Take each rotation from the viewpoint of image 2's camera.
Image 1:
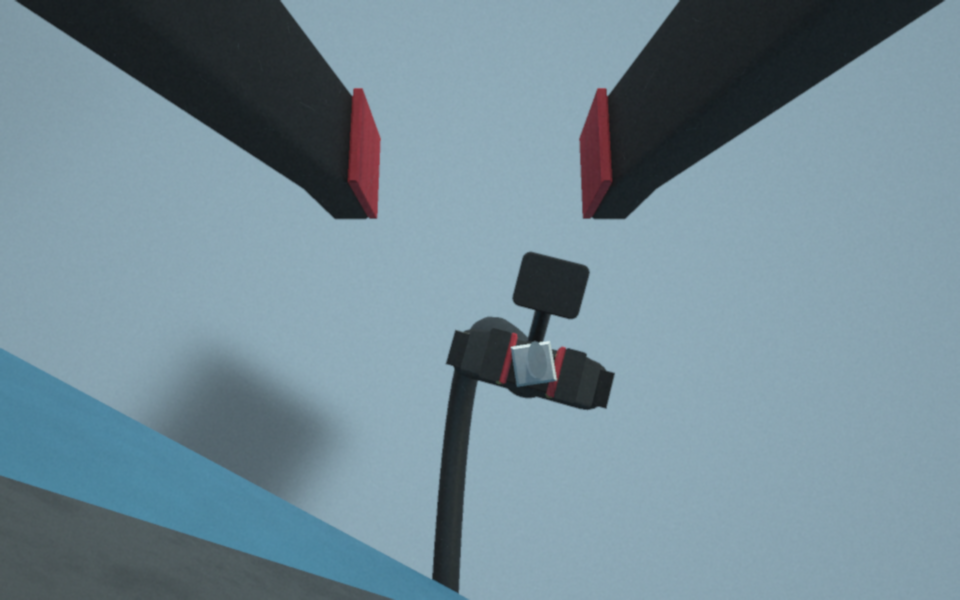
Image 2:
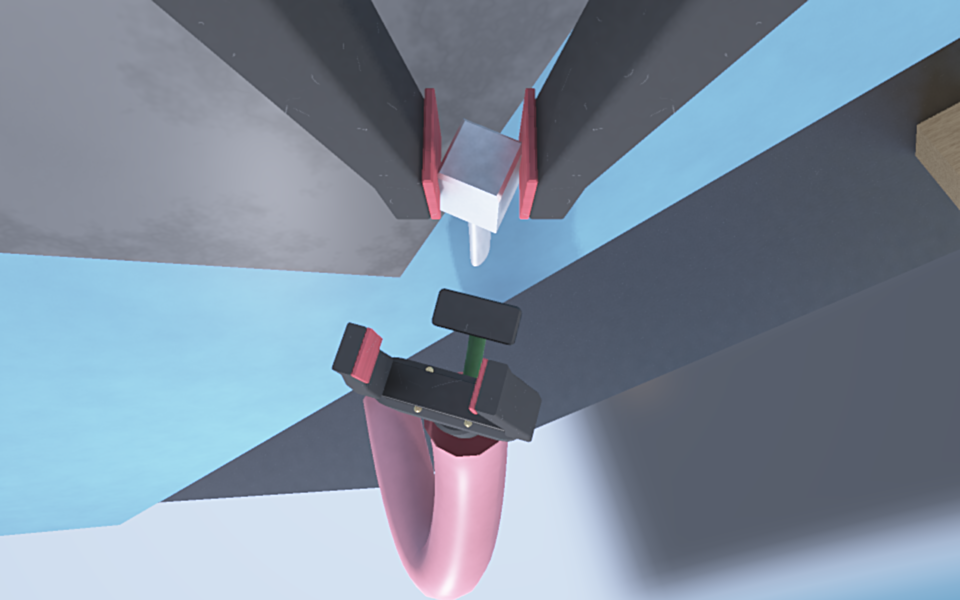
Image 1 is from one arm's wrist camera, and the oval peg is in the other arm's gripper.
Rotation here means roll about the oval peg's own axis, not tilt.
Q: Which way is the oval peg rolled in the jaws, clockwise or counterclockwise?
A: Clockwise

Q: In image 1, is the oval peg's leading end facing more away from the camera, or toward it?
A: Toward

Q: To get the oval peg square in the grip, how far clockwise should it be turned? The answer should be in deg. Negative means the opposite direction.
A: -24
